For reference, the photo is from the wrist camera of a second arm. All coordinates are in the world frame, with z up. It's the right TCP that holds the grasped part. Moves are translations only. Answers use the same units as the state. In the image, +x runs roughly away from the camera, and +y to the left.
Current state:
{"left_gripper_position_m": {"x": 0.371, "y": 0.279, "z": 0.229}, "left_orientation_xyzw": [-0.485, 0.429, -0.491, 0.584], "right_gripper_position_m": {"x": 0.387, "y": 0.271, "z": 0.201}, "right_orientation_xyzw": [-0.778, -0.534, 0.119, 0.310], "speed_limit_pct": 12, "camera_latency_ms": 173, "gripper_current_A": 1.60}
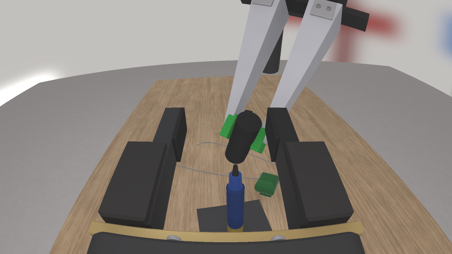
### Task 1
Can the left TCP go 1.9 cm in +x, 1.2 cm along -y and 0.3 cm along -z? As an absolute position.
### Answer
{"x": 0.390, "y": 0.267, "z": 0.226}
